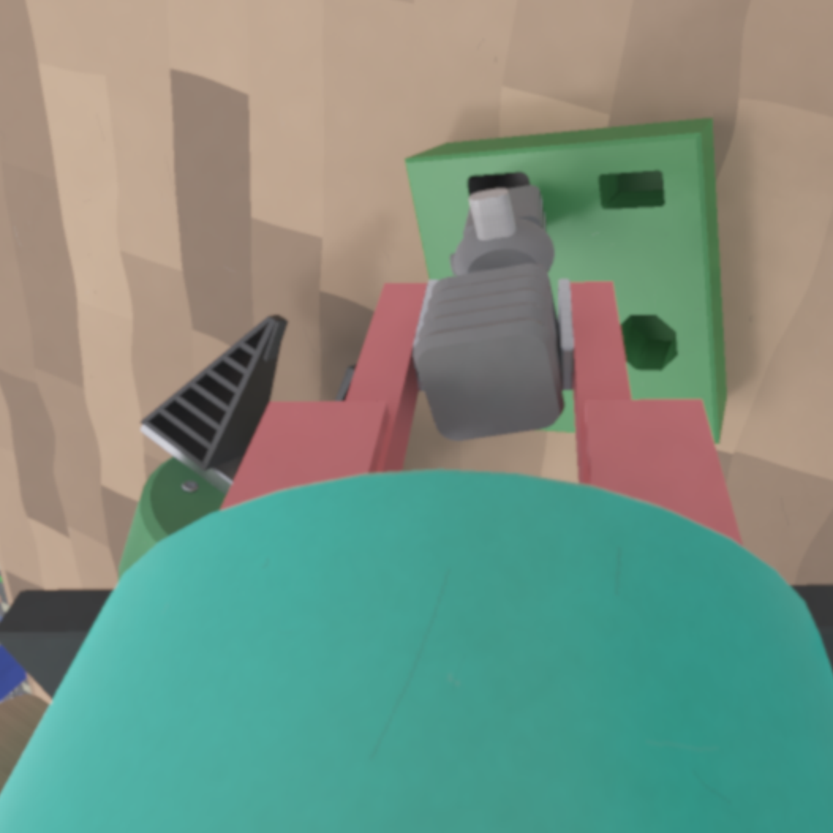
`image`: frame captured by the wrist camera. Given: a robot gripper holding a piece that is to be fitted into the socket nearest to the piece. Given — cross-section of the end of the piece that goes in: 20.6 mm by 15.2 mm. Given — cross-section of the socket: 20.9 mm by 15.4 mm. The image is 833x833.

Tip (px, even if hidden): (509, 212)
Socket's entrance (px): (500, 198)
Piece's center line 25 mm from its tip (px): (505, 247)
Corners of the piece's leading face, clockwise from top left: (471, 195), (537, 184), (545, 228), (482, 239)
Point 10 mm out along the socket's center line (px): (486, 206)
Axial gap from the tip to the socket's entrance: 5.4 mm
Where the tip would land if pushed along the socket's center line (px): (515, 207)
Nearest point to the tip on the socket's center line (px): (493, 202)
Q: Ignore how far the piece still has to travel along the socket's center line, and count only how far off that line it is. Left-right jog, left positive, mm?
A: 5.1 mm
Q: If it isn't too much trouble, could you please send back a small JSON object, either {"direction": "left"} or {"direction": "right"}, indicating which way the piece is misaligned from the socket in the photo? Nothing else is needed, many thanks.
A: {"direction": "right"}
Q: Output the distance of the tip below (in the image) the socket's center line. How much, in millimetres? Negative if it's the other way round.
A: 2.5
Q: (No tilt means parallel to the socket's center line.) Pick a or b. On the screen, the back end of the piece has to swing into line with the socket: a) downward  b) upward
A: b
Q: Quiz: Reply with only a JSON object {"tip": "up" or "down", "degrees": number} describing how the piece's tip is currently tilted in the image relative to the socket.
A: {"tip": "up", "degrees": 5.2}
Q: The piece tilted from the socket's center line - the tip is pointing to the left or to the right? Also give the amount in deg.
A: 19.4° left
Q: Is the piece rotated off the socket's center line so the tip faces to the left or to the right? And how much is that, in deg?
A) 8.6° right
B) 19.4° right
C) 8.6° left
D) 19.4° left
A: D
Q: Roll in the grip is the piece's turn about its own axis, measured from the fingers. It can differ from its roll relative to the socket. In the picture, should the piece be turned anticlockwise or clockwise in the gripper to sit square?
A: clockwise
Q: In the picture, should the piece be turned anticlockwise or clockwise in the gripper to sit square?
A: clockwise
